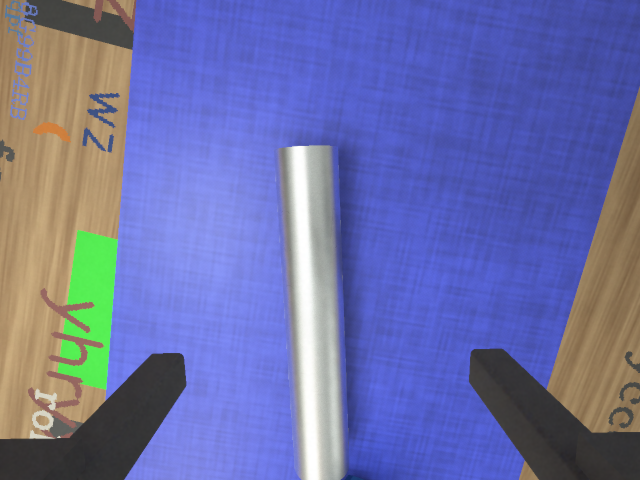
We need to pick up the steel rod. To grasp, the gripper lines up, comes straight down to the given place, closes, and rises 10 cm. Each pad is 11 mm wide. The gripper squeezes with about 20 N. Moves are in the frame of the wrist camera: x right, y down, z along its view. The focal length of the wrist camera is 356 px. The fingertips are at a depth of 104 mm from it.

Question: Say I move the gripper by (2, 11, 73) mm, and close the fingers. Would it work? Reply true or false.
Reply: false

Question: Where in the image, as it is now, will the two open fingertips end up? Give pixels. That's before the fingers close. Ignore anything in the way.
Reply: (246, 336) and (410, 334)
